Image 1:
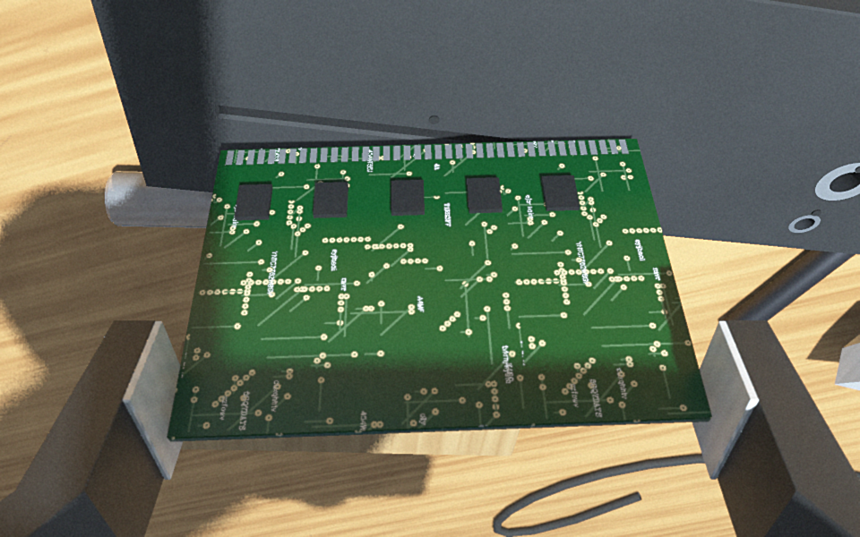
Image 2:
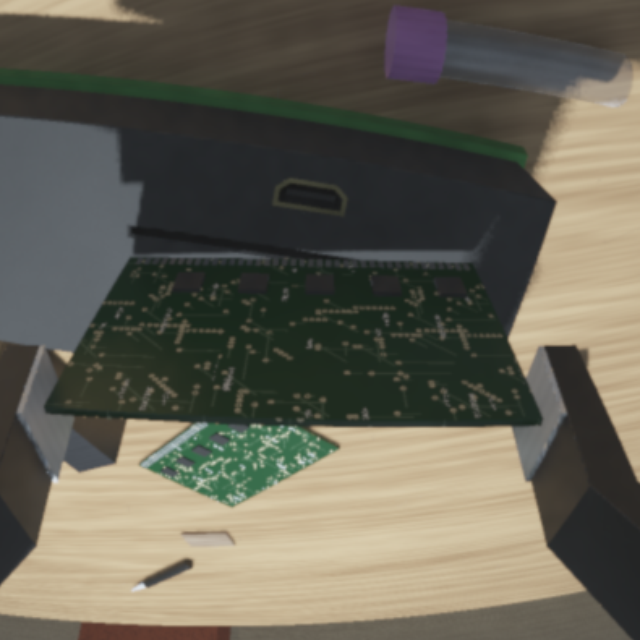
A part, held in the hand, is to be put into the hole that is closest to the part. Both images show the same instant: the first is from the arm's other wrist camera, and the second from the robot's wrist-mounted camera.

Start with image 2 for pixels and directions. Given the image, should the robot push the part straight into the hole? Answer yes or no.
No. Turn the part 9° clockwise, as seen from its tail end. Then slide it straight in.
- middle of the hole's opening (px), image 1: (430, 135)
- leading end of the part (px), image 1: (430, 146)
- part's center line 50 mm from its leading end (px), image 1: (440, 383)
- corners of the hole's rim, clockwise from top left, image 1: (225, 108), (621, 153), (617, 160), (226, 116)
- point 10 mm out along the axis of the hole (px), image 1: (430, 173)
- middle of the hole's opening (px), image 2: (299, 255)
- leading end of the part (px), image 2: (300, 261)
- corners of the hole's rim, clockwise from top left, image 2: (135, 227), (458, 276), (456, 284), (135, 235)
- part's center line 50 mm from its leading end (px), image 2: (292, 394)
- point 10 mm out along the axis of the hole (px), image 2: (299, 275)
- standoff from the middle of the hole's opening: 3.0 mm
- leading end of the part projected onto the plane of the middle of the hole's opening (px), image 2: (300, 256)
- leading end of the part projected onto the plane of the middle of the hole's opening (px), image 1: (430, 135)

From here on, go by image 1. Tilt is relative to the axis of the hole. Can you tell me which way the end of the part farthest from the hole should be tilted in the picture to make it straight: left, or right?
Left

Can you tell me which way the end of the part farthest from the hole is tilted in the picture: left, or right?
Right

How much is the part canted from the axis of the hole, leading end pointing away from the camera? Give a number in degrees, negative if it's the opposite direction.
0
